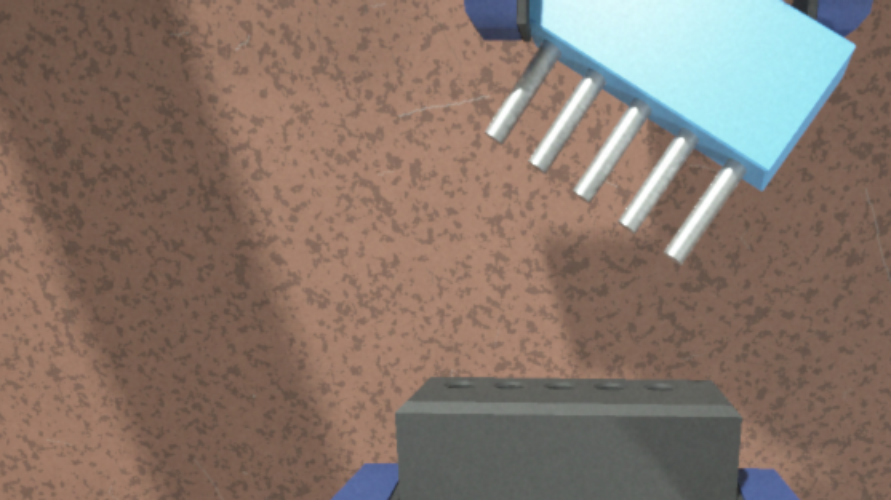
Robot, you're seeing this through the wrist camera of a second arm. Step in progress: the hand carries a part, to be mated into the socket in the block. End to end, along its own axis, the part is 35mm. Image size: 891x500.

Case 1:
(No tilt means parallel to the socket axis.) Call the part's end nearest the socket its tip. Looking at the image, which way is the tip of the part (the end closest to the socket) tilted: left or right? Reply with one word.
left
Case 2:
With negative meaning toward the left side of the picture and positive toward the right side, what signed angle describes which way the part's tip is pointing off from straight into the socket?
-34°
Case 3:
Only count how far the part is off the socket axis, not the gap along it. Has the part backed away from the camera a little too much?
No
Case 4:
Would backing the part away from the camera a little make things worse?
No
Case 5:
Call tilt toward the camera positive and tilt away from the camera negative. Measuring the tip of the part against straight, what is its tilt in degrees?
+8°
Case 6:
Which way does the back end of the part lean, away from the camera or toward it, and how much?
Away from the camera, 8 degrees.
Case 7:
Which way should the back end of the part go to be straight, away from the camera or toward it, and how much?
Toward the camera, 8 degrees.
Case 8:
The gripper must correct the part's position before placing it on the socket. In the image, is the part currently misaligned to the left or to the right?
To the right
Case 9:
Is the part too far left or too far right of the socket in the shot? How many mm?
Right, 2.9 mm
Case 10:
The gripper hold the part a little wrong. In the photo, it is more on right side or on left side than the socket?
Right side
